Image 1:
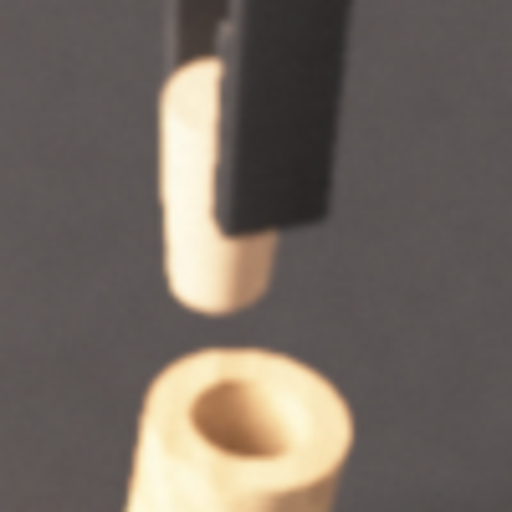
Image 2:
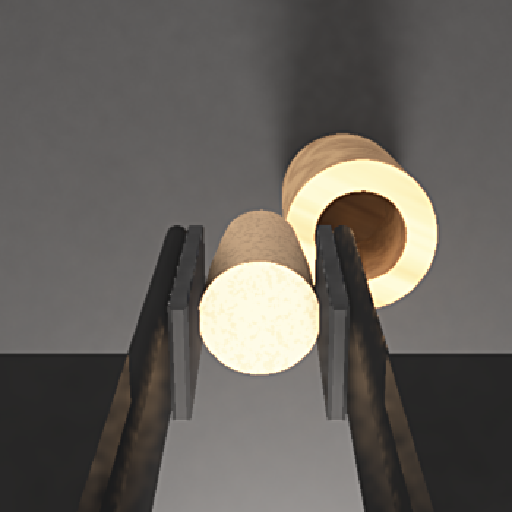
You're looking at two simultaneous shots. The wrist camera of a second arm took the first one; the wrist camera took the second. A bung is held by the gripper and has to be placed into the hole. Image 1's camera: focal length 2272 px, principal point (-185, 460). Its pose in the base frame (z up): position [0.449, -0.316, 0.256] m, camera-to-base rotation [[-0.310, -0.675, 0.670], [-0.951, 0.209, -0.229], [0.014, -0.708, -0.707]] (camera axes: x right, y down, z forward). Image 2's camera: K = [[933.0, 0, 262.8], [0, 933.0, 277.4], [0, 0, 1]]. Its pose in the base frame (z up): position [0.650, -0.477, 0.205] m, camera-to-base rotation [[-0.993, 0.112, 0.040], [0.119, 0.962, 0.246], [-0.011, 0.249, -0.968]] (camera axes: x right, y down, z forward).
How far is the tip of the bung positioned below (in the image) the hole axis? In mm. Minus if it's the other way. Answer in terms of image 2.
-0.3
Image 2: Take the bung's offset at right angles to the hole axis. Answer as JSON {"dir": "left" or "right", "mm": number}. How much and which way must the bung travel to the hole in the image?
{"dir": "right", "mm": 17.3}
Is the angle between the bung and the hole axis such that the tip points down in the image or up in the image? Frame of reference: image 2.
up
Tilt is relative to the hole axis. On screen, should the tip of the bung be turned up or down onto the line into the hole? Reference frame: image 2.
down
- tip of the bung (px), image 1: (219, 278)
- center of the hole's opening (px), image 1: (247, 419)
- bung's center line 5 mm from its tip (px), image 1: (221, 250)
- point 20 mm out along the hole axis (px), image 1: (271, 306)
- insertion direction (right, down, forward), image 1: [-0.01, 0.71, 0.71]
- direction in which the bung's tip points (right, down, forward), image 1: [0.08, 0.68, 0.72]
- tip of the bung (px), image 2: (260, 247)
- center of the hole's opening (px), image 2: (360, 236)
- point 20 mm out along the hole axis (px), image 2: (372, 263)
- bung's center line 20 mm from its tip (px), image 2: (259, 290)
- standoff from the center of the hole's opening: 10.2 mm
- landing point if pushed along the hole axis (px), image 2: (261, 234)
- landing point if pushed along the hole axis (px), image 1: (209, 334)
